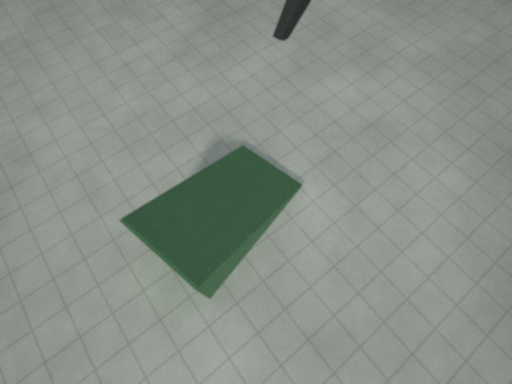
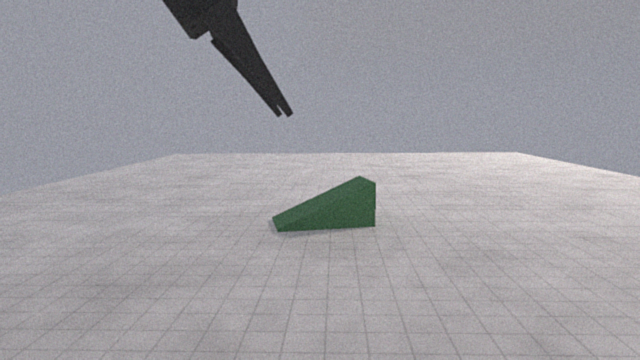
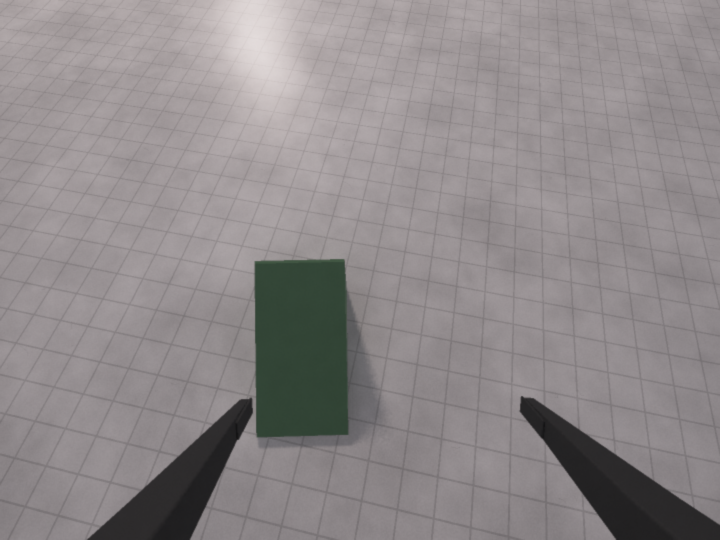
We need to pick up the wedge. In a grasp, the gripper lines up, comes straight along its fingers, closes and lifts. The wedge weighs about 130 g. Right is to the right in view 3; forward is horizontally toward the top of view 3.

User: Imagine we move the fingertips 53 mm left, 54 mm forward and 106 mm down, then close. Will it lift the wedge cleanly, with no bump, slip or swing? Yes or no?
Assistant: Yes
